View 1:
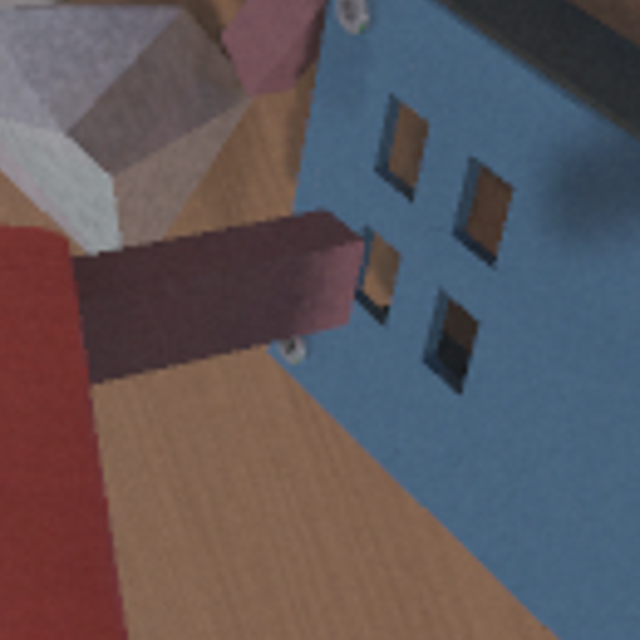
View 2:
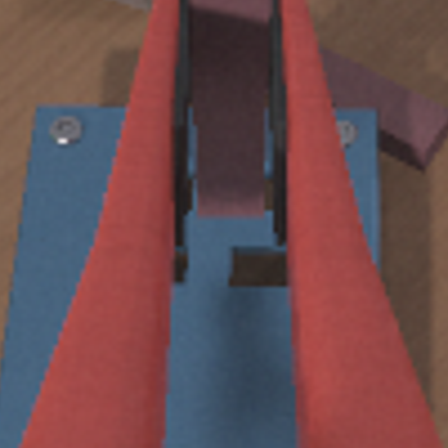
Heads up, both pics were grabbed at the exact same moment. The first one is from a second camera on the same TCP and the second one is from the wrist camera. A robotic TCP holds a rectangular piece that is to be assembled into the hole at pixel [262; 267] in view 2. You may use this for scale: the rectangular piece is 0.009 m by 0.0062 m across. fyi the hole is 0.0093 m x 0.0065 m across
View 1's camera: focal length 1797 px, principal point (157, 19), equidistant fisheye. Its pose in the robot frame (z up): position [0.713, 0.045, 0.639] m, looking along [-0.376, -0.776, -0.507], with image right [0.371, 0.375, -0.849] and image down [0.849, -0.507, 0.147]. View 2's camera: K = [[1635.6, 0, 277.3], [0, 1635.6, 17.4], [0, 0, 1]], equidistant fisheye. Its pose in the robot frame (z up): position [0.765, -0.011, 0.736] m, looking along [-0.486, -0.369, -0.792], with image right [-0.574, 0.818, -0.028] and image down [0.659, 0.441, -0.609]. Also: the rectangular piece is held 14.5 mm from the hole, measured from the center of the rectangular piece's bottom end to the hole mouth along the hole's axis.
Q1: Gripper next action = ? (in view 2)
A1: Tilt the rectangular piece's rear end 2.9° to the left, pivoting on its leading end. Roll it 3.0° clockwise, as seen from its rear end. Shift the rectangular piece 4 mm to the right and 3 mm toward the viewer. Then guide it straight in.
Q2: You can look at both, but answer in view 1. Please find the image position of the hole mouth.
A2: (481, 212)
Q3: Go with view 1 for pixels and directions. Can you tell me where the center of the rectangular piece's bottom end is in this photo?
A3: (336, 266)
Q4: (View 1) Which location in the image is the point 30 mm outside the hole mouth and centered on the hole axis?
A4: (217, 284)
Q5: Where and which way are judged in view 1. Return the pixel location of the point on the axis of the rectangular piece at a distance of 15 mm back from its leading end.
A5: (200, 296)
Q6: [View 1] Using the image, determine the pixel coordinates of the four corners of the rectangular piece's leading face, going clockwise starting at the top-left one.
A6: (325, 208), (365, 240), (348, 324), (309, 291)
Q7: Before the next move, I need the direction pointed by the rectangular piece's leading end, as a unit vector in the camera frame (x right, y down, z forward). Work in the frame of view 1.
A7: [0.85, -0.10, 0.52]
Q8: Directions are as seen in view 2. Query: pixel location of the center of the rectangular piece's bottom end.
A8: (230, 198)
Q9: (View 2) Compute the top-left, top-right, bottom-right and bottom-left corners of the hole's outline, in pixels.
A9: (231, 246), (295, 247), (294, 287), (228, 286)
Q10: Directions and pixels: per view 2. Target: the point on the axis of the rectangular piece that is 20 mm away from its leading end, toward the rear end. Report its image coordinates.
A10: (230, 114)
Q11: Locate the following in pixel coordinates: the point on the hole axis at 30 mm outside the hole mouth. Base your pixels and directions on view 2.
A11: (254, 152)
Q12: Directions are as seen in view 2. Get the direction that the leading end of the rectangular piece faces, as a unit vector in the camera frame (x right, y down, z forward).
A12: [-0.02, 0.61, 0.79]
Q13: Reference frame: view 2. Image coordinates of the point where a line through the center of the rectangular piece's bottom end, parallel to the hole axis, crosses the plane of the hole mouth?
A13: (235, 250)
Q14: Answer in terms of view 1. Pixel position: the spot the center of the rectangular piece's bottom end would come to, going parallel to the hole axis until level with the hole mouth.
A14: (456, 232)
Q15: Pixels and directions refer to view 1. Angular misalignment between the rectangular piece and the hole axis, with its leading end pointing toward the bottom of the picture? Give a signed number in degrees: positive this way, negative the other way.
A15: 2.5
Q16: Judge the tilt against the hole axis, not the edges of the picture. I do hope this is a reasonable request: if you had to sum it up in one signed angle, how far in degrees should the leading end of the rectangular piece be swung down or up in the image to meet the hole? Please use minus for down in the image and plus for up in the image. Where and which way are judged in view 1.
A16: +2.5°
